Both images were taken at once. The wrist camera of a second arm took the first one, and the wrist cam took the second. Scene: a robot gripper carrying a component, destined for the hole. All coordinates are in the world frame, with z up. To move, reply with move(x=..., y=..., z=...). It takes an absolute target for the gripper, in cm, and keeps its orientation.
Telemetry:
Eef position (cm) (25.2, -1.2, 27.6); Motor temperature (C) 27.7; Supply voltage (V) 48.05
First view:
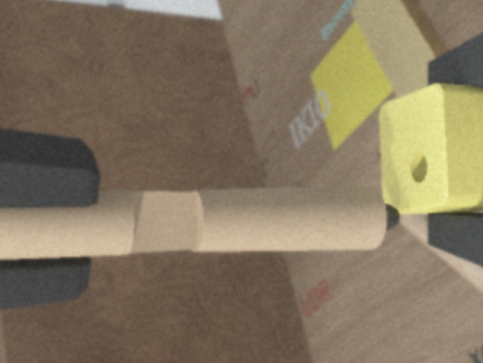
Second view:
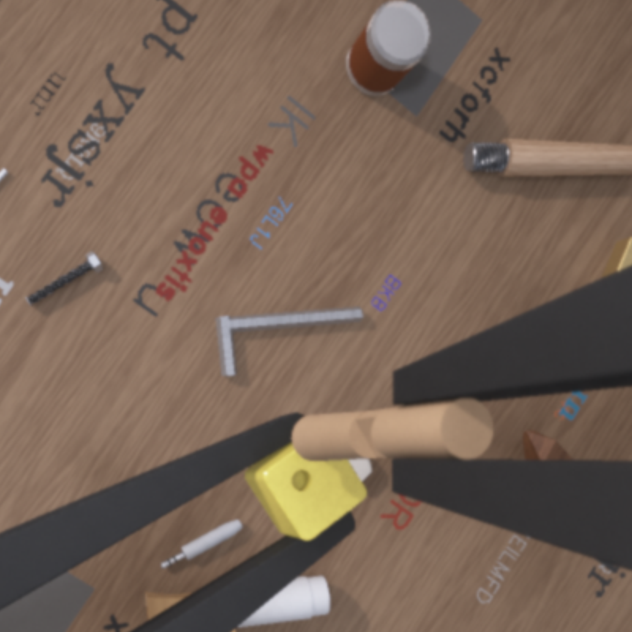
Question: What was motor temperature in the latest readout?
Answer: 27.7 C
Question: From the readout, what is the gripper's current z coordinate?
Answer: 27.6 cm
